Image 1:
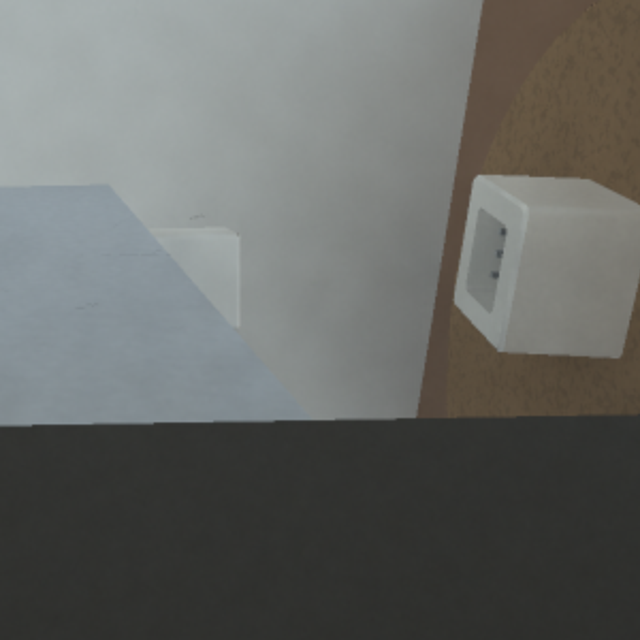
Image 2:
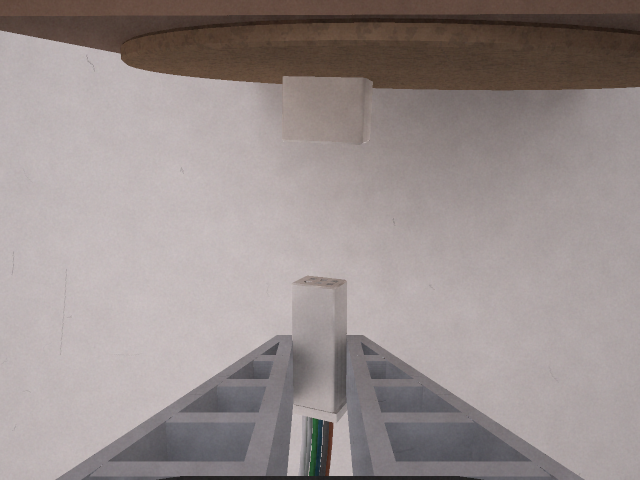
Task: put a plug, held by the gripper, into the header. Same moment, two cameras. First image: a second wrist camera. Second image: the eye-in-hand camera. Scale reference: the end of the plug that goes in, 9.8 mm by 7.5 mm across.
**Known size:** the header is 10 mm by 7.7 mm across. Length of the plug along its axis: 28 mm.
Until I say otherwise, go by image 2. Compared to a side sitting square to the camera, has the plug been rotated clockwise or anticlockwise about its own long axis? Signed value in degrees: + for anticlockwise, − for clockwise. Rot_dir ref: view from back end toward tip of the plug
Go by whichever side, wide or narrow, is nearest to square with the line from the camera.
24
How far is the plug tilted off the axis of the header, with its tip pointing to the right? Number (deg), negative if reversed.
-2
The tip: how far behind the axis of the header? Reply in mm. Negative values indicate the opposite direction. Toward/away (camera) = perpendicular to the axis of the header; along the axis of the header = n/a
-7.2
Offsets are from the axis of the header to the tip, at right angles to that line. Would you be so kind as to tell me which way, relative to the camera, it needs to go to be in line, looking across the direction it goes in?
Away from the camera
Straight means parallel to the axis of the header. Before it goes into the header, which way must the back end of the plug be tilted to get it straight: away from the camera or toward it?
The back end must be tilted 4° away from the camera.
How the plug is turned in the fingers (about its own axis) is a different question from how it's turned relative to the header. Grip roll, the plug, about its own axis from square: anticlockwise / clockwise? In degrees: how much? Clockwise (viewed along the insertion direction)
Anticlockwise, 24°
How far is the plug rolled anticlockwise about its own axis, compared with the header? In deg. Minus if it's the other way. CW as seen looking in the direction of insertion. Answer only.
13
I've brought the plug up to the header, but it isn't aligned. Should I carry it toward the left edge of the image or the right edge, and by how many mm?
The right edge, 0.7 mm
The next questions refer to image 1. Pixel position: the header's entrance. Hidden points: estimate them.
(485,259)
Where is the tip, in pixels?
(233,277)
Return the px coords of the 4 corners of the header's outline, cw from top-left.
(479,206), (507,227), (491,316), (465,289)
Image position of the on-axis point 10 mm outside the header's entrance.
(391,255)
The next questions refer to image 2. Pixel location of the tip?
(319,281)
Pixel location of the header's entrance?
(327,141)
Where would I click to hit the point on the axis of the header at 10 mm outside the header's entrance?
(325,189)
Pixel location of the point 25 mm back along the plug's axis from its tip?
(319,394)
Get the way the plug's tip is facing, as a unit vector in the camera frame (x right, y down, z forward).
[0.00, -0.99, -0.17]
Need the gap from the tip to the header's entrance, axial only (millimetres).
28.0 mm
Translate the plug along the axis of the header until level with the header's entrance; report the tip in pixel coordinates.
(324,143)
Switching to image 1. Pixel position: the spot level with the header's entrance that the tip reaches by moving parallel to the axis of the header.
(511,290)
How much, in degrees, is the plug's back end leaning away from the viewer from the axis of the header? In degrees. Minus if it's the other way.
-3
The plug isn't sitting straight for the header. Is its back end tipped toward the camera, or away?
Toward
